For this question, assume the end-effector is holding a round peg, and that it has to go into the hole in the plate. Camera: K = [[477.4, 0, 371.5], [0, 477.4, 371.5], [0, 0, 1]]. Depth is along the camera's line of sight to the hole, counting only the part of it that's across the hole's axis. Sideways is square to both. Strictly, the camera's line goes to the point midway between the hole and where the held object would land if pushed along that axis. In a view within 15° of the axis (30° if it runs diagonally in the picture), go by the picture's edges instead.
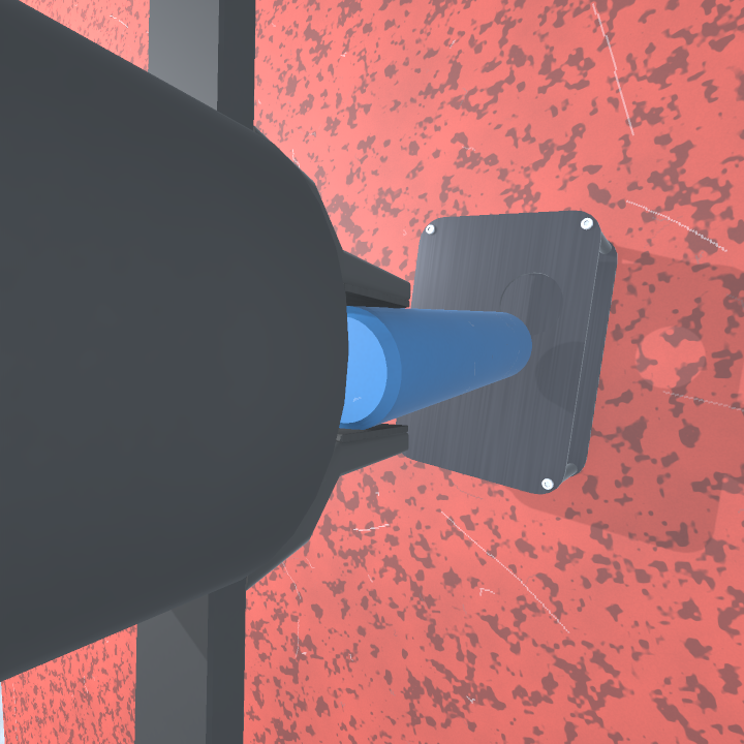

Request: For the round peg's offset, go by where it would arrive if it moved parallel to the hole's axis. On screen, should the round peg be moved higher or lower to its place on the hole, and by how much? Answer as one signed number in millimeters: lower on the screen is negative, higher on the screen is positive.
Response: +18.6 mm

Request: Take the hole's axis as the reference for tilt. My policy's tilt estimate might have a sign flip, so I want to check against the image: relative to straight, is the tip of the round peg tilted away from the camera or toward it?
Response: The tip is tilted away from the camera.

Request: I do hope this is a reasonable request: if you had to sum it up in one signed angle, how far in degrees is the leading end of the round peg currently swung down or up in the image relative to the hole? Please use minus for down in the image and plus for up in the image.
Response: +5°

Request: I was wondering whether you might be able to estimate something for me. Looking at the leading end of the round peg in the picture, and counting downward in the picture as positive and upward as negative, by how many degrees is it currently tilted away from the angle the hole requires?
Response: -5°

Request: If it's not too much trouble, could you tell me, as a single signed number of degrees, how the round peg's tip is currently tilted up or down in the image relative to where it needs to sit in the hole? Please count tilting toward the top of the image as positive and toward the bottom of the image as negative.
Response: +5°
